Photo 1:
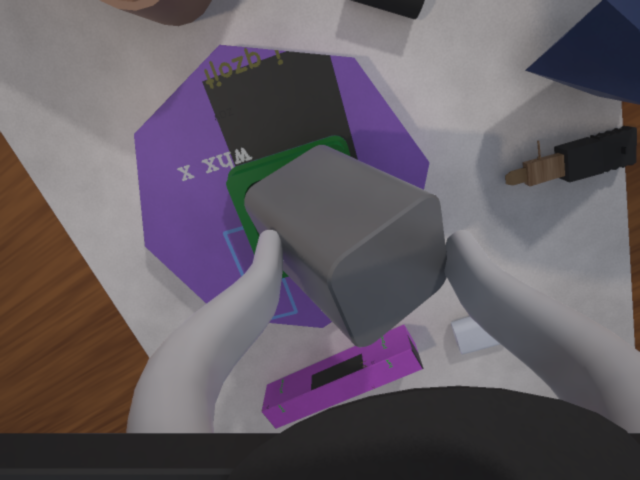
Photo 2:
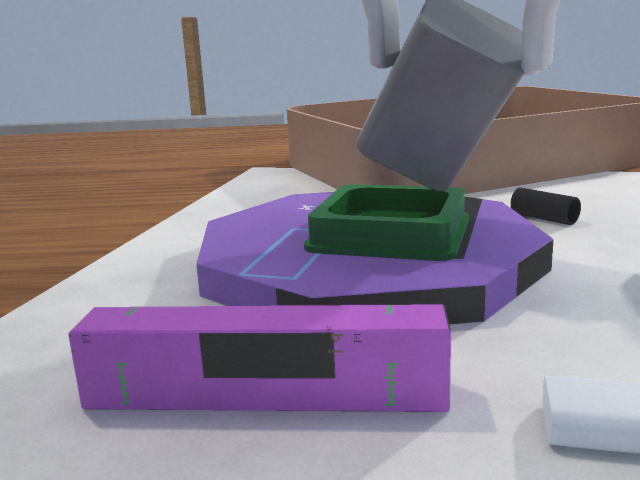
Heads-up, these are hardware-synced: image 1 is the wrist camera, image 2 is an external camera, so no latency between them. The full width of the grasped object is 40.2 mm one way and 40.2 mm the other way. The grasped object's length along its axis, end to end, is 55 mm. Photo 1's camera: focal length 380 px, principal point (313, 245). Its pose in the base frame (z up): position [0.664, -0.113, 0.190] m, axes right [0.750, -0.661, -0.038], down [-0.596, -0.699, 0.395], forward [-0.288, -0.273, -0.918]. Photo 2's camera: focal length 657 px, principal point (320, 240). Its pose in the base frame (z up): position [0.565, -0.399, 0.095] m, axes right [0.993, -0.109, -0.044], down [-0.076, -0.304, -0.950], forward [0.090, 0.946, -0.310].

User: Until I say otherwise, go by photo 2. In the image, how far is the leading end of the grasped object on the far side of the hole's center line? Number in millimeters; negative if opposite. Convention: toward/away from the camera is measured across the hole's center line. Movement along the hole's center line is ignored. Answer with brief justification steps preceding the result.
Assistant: Photo 2: leading end at (407, 148), hole at (390, 201)
Photo 1: leading end at (301, 207), hole at (300, 217)
Let g be the gap along the axis, d the offset away from photo 2's camera, and s the offset to the right in photo 2
s ≈ 7.1 mm
In photo 2 it looks 21.2 mm out along the axis: 0.97 g + 0.26 d = 21.2
In photo 1 it looks -4.1 mm out along the axis: 0.34 g - 0.71 d - 0.62 s = -4.1
Solving: g = 19.5 mm, d = 8.9 mm
So: +8.9

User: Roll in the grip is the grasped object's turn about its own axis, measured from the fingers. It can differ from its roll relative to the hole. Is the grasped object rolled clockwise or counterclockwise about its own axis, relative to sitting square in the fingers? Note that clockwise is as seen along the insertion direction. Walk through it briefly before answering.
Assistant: Across its leading end, its midline runs from (364, 127) to (450, 169)
Square in the fingers, that would run from (371, 120) to (445, 177)
So it's rolled about 21° counterclockwise
So: counterclockwise

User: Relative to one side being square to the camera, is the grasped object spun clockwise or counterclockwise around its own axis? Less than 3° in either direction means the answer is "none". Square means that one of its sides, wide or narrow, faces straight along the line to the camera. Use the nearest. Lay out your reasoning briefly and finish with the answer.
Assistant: Across its leading end, its midline runs from (364, 127) to (450, 169)
Square to the camera, that would run from (366, 125) to (449, 172)
So it's rolled about 6° counterclockwise
So: counterclockwise

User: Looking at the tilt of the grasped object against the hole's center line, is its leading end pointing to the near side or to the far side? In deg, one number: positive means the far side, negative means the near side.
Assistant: +24

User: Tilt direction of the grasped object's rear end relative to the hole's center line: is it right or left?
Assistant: right

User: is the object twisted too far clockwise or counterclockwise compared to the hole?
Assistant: counterclockwise

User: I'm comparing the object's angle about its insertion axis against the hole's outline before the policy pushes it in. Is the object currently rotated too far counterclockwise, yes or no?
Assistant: Yes.

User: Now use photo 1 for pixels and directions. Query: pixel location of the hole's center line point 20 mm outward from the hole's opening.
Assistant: (297, 234)

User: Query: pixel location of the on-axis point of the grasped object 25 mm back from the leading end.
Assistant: (337, 233)

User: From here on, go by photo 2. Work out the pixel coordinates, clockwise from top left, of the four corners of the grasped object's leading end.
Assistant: (374, 105), (455, 146), (444, 195), (354, 151)

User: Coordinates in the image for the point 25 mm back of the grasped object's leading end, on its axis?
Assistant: (436, 98)

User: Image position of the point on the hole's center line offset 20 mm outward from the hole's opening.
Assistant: (389, 152)

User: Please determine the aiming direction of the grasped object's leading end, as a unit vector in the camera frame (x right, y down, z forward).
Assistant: [-0.35, 0.67, 0.65]

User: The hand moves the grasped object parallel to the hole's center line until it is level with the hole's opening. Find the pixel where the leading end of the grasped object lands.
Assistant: (407, 195)

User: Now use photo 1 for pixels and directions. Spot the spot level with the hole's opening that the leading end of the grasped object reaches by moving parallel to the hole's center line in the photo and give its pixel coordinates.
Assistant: (304, 194)
